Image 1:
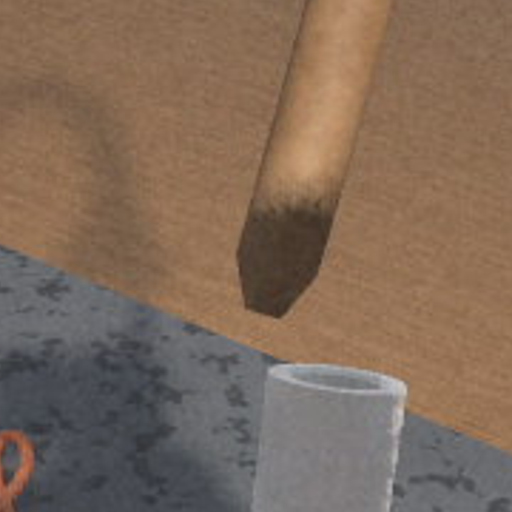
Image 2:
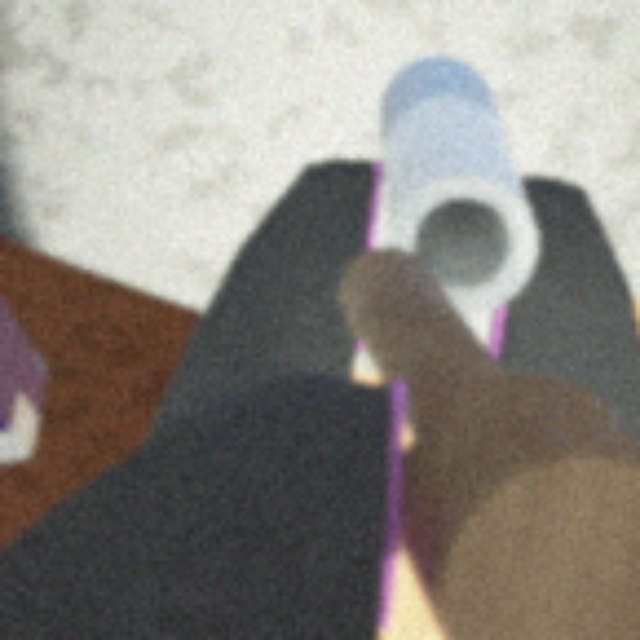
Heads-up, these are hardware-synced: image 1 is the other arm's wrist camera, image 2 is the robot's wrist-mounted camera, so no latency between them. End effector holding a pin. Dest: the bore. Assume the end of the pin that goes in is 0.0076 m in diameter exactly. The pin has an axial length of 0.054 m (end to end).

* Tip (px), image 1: (262, 313)
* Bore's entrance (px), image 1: (337, 377)
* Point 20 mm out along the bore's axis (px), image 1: (365, 156)
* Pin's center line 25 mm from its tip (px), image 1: (341, 36)
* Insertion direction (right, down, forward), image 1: [-0.11, 0.97, 0.21]
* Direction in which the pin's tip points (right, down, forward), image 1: [-0.27, 0.96, 0.12]
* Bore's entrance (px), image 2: (462, 246)
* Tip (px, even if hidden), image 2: (375, 274)
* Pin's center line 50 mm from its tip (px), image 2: (549, 546)
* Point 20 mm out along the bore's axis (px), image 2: (480, 341)
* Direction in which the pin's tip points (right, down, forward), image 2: [-0.20, -0.23, 0.95]
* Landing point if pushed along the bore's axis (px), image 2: (374, 251)
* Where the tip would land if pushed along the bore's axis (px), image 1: (256, 371)
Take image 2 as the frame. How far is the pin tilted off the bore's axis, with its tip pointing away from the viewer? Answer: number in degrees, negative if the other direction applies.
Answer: 3
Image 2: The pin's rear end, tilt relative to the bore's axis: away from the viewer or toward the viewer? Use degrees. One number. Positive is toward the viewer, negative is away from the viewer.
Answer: 3
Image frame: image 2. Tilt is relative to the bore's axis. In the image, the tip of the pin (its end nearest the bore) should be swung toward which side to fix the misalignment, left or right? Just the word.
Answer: right
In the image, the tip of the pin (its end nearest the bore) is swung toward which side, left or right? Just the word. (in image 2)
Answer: left
